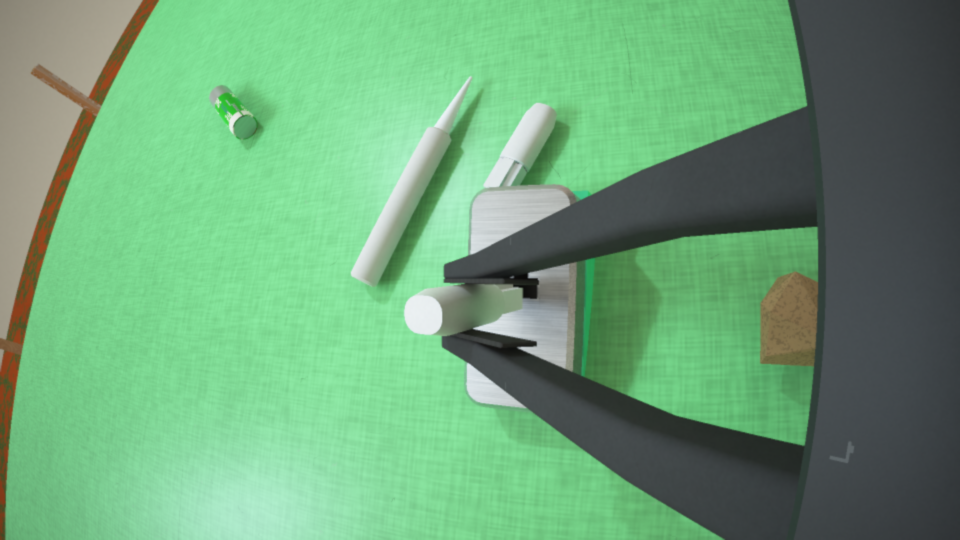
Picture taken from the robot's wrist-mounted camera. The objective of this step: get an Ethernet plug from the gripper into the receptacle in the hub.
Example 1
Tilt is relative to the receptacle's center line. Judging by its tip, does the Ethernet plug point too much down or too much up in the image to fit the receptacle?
up

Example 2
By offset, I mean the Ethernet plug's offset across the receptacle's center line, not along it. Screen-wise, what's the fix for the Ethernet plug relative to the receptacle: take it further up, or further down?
Take it further up on the screen.

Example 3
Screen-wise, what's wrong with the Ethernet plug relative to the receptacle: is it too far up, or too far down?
It's too far down on the screen.

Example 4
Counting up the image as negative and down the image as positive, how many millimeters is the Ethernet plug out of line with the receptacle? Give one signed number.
+3 mm

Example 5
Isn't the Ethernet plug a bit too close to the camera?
No

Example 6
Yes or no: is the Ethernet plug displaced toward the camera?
No

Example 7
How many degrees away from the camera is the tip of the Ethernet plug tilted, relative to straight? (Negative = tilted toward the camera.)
-6°

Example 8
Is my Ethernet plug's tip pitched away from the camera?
No.
